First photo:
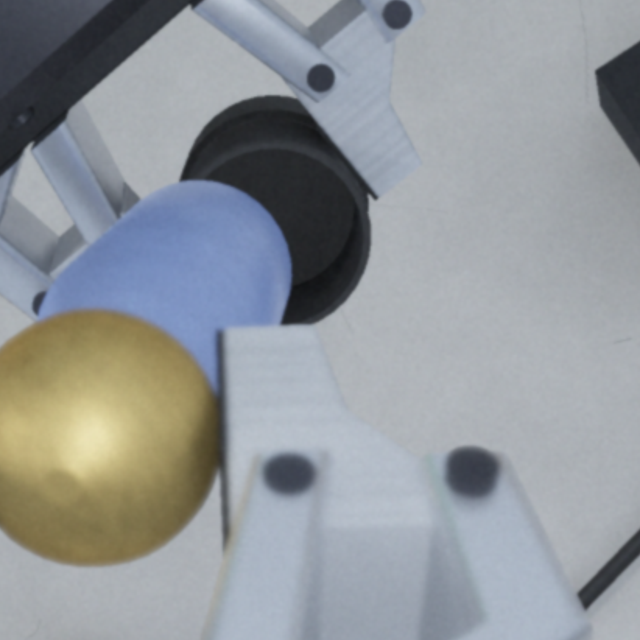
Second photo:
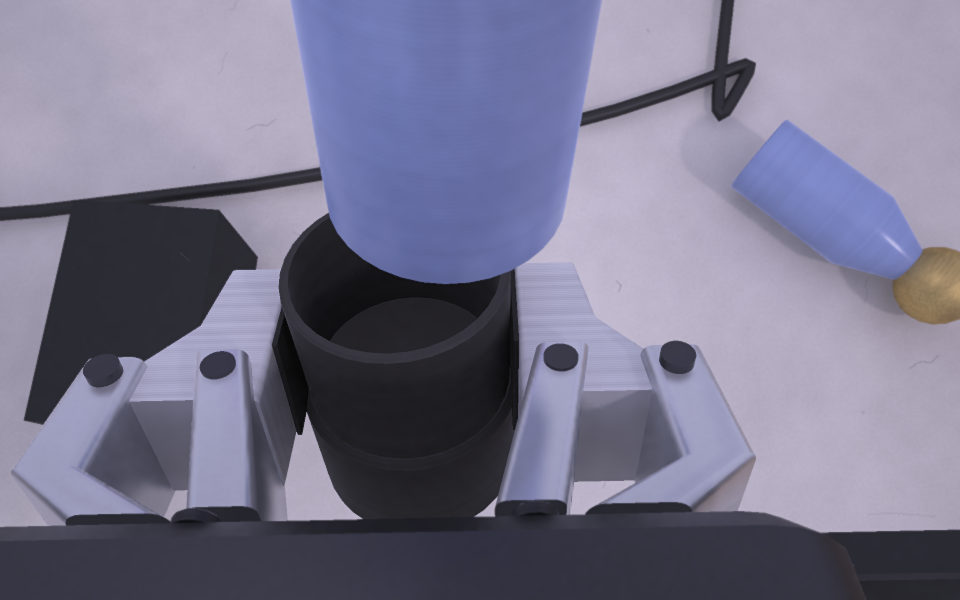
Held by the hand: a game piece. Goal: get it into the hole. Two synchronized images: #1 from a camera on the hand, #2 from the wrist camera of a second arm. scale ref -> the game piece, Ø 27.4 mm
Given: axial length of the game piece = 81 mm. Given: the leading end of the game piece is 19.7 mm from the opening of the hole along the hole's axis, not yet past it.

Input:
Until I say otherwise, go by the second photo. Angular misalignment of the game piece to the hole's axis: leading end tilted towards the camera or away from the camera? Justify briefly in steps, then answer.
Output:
If it were straight, the game piece would be seen about 49° from end-on
It's seen about 44° from end-on
Its rear end leans 49 - 44 = 5° towards the camera, so its leading end points away from the camera
Answer: away

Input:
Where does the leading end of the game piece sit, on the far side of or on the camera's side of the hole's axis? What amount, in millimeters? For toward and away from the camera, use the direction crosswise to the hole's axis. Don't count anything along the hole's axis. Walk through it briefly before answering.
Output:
The second photo: leading end at (447, 191), hole at (394, 268)
The first photo: leading end at (199, 271), hole at (272, 239)
Let g be the gap along the axis, d the offset away from the second photo's camera, and s the offset to the right in the second photo
s ≈ 7.6 mm
In the second photo it looks 7.8 mm out along the axis: 0.69 g + 0.72 d - 0.04 s = 7.8
In the first photo it looks -10.8 mm across the axis (right is positive): 0.71 d - 0.7 s = -10.8
Solving: g = 19.8 mm, d = -7.7 mm
Answer: camera's side, 7.7 mm
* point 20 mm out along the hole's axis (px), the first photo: (272, 270)
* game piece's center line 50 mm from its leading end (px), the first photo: (133, 375)
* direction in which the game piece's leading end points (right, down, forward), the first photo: [0.15, -0.29, 0.94]
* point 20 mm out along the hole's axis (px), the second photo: (377, 154)
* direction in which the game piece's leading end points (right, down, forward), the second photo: [-0.03, 0.59, 0.81]
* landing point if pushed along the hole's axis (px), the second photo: (454, 303)
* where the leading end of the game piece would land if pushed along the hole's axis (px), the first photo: (206, 240)
